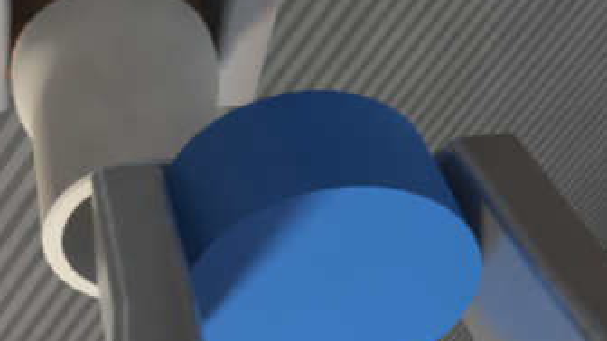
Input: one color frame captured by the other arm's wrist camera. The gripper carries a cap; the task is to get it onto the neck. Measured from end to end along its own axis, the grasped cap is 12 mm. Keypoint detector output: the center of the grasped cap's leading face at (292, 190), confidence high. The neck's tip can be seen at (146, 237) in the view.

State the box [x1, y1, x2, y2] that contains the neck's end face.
[43, 161, 250, 305]
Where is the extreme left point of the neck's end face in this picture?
(46, 260)
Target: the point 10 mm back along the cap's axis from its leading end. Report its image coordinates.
(323, 278)
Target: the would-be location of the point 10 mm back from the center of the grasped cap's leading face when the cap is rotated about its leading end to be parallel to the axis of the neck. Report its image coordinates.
(323, 278)
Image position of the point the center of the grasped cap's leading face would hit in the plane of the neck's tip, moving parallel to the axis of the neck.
(291, 189)
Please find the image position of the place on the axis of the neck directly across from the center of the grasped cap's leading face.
(146, 238)
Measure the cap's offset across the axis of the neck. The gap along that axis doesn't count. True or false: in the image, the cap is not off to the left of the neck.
True
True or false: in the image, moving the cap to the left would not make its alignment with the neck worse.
True
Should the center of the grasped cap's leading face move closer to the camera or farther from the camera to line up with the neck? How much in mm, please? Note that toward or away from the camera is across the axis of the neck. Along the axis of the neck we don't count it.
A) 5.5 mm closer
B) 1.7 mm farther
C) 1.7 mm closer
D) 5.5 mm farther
B
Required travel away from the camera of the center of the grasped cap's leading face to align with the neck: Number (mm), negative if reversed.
1.7
